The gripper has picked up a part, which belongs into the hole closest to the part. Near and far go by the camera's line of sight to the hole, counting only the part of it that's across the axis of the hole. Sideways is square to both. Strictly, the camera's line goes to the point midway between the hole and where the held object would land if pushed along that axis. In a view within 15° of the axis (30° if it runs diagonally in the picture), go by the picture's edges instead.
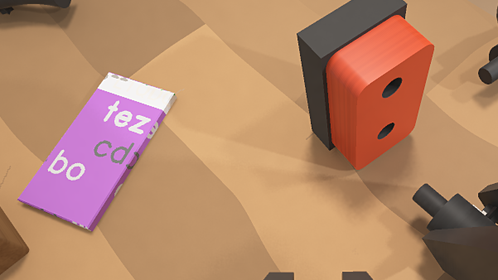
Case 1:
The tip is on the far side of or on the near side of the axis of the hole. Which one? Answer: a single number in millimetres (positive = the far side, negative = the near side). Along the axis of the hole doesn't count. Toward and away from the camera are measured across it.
0.8

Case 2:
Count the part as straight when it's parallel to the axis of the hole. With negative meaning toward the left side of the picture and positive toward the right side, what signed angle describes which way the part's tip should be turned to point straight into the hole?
+6°

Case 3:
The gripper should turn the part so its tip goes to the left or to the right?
So the tip goes to the right.
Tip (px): [419, 191]
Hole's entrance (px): [386, 131]
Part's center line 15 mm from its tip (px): [448, 215]
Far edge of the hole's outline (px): [388, 133]
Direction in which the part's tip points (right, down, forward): [-0.69, -0.64, 0.34]
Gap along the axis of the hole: 28.5 mm
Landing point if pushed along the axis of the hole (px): [374, 143]
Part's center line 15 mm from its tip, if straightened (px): [445, 218]
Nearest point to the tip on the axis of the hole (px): [432, 178]
